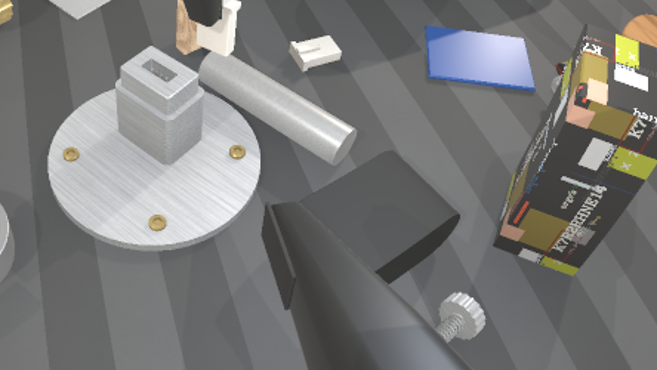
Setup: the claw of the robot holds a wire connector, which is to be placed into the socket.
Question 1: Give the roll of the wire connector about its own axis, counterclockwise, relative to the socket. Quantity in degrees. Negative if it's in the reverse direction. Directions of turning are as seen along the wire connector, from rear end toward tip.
6
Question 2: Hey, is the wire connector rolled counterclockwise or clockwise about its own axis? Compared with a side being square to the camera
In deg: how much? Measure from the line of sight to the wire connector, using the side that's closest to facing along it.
30° clockwise
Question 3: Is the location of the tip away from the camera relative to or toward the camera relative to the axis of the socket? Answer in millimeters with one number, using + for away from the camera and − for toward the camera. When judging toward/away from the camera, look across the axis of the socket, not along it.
-1
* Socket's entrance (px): [159, 70]
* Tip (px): [214, 47]
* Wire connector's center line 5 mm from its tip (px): [215, 34]
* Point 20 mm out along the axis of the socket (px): [158, 20]
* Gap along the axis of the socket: 11 mm
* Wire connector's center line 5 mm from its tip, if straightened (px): [215, 34]
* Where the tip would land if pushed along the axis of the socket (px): [213, 73]
